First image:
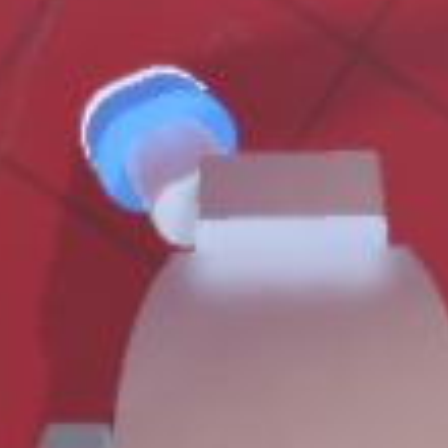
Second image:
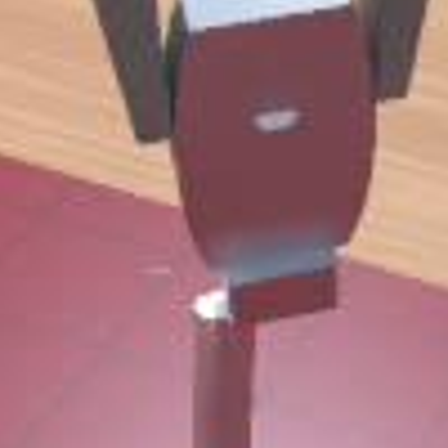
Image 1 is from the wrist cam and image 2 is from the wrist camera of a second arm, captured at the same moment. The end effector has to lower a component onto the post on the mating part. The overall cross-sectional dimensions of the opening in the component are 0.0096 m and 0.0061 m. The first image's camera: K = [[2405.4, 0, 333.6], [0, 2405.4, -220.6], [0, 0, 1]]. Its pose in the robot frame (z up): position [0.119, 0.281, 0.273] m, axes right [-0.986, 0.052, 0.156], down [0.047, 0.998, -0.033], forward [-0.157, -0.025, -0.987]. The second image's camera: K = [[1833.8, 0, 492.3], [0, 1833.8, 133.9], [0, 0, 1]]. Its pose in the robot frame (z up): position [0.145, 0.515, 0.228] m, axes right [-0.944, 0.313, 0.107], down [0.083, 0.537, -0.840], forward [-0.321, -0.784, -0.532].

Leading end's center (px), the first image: (290, 213)
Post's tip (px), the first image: (205, 204)
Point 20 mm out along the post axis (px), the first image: (232, 240)
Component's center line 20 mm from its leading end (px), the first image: (293, 337)
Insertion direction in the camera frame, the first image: [-0.16, 0.03, 0.99]
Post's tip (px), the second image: (226, 302)
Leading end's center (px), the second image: (276, 284)
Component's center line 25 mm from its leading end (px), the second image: (272, 183)
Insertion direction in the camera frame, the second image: [-0.11, 0.84, 0.53]
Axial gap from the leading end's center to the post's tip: 3 mm
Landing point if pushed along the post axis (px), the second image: (276, 301)
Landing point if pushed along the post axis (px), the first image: (286, 208)
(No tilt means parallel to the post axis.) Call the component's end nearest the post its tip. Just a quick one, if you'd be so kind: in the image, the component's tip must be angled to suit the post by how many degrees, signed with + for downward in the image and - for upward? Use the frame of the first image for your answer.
+20°
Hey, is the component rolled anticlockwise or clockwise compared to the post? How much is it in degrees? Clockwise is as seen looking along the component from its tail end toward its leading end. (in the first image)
20 degrees clockwise
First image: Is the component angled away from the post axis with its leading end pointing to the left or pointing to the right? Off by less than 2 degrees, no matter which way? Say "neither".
Right
